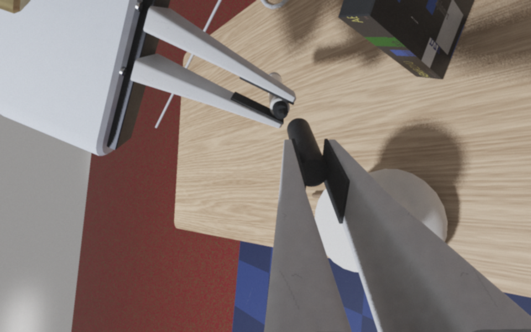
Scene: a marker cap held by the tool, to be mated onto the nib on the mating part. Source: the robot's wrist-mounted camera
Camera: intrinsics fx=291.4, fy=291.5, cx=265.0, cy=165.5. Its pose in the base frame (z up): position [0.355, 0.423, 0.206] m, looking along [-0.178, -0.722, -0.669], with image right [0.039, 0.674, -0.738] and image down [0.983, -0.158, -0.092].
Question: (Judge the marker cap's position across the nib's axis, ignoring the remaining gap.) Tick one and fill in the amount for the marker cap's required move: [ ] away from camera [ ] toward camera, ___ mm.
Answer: Toward camera, 6.3 mm
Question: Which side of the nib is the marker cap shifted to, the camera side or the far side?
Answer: The far side, 6.3 mm.
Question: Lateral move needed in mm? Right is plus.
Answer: -6.8 mm
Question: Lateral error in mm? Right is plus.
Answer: 6.8 mm
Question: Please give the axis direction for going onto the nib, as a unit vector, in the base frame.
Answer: [-0.62, -0.57, -0.53]
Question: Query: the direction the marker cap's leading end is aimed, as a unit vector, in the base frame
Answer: [-0.62, -0.57, -0.53]
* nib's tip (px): (281, 115)
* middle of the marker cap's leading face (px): (298, 128)
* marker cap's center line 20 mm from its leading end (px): (303, 144)
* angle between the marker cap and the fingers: 0°
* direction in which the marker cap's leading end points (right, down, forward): [-0.02, -0.47, 0.88]
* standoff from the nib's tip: 9.7 mm
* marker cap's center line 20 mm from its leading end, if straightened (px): (303, 144)
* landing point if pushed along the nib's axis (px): (296, 122)
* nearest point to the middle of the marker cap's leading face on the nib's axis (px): (282, 121)
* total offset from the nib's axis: 9.3 mm
